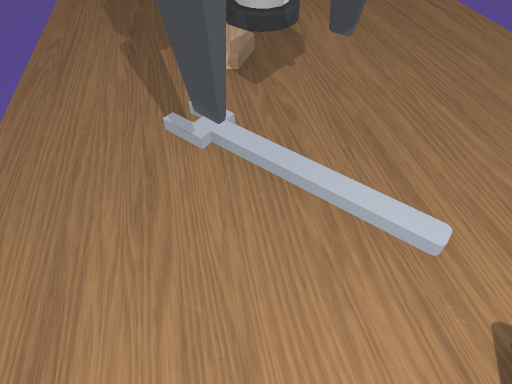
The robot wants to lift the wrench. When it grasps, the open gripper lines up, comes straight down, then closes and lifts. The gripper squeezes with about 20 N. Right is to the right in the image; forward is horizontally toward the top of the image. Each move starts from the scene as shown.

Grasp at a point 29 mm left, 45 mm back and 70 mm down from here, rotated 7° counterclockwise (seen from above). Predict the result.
A finger hits the wrench on the way in.

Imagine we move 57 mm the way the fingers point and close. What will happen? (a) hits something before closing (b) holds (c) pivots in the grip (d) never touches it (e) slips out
d

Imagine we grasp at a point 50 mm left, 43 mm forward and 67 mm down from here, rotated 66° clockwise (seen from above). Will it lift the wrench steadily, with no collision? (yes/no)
yes

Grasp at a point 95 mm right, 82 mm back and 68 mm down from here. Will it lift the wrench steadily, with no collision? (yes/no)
no
